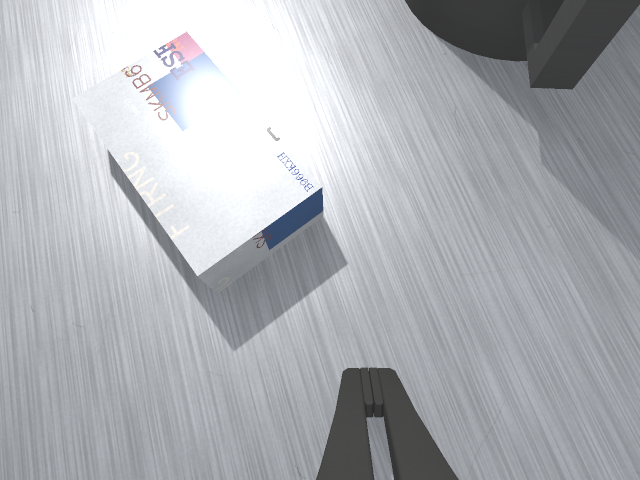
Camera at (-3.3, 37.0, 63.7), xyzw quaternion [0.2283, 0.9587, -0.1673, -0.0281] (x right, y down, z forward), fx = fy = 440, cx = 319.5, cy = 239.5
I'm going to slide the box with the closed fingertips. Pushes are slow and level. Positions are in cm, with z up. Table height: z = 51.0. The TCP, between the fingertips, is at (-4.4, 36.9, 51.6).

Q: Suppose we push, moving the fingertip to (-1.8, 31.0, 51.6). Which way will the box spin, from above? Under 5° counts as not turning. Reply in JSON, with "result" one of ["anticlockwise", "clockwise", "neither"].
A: {"result": "clockwise"}

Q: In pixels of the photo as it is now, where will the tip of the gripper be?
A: (193, 228)

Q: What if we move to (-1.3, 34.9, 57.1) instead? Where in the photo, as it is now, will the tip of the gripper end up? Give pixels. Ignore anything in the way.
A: (149, 328)

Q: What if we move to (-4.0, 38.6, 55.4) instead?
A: (410, 468)

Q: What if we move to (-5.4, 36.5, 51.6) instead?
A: (391, 344)
